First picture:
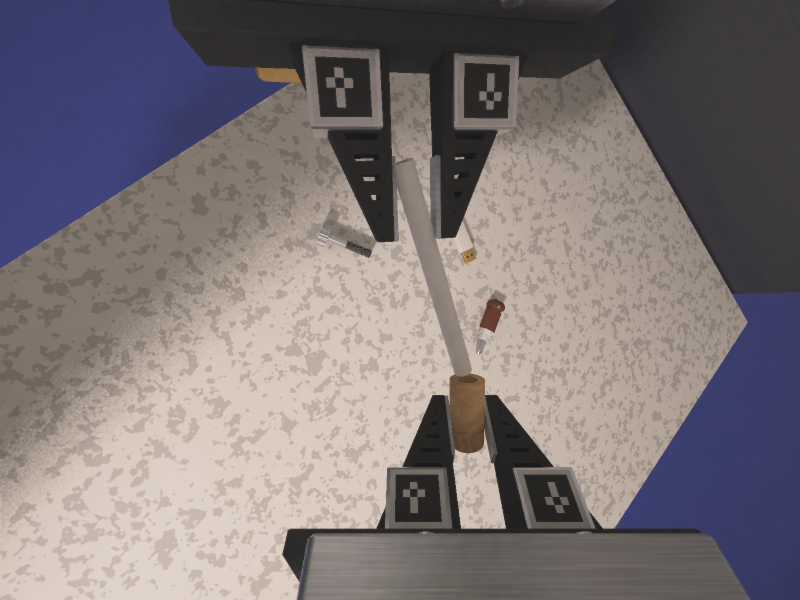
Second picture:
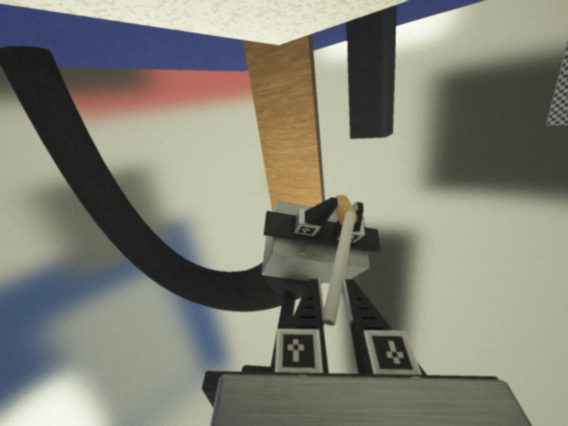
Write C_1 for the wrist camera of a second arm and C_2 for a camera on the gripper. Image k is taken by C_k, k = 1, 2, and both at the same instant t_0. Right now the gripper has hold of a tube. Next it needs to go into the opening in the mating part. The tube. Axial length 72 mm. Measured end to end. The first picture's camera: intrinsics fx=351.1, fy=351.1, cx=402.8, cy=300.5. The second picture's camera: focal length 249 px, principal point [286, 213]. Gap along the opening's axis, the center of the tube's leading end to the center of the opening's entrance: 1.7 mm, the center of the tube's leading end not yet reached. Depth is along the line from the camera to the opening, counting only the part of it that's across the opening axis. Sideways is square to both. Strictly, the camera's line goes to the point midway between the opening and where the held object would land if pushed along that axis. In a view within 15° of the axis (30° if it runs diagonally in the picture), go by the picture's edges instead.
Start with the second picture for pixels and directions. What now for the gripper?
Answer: Swing the tube's back end 24.0 deg right and 2.3 deg closer to the camera, pivoting on its leading end. Shift the tube 2.2 mm left and 3.6 mm farther from the camera. Then guide it straight in.
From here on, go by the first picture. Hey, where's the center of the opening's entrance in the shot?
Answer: [467, 379]
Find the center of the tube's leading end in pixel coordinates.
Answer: [462, 370]
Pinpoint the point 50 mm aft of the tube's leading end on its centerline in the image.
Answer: [424, 237]
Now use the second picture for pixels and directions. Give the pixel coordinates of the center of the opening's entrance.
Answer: [348, 218]
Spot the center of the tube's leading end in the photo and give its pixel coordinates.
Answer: [350, 214]
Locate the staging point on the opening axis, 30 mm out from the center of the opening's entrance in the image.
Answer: [361, 248]
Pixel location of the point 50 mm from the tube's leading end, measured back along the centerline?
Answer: [336, 281]
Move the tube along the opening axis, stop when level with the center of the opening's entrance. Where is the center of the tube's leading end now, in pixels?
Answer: [349, 213]
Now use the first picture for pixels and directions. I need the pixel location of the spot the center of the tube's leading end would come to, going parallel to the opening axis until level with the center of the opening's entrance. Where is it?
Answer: [462, 375]
